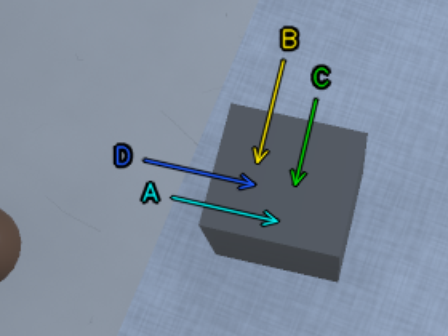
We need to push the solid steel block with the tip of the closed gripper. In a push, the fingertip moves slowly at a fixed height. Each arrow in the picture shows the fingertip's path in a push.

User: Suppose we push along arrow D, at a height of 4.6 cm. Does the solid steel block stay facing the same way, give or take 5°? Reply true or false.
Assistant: true
